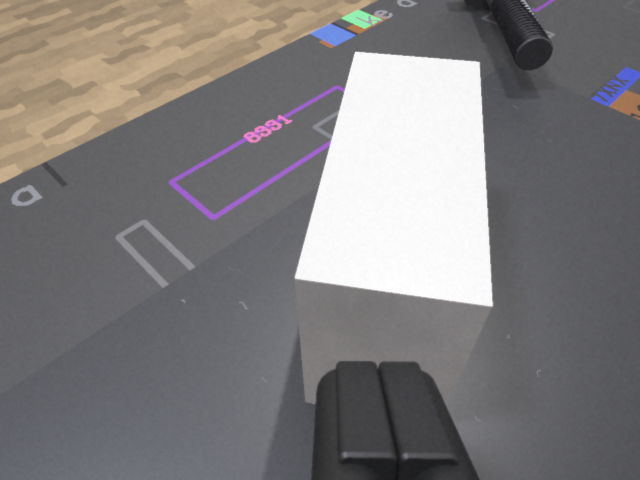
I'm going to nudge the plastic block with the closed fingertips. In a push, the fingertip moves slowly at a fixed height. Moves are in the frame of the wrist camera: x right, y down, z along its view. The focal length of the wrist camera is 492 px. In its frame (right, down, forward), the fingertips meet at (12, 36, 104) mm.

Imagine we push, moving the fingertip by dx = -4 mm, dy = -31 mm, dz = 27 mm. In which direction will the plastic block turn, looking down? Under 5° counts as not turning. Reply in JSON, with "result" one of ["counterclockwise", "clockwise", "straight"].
{"result": "clockwise"}

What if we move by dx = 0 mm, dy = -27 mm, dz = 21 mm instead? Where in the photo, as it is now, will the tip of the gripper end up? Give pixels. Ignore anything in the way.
(367, 275)
